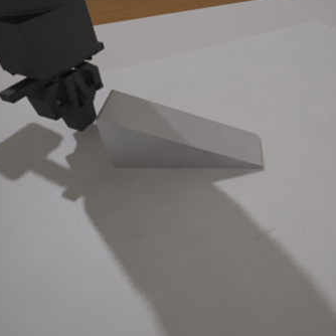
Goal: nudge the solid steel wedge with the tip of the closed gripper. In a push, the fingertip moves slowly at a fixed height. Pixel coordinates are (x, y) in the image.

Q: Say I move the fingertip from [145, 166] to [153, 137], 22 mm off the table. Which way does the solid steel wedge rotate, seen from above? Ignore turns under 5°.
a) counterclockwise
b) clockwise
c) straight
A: b
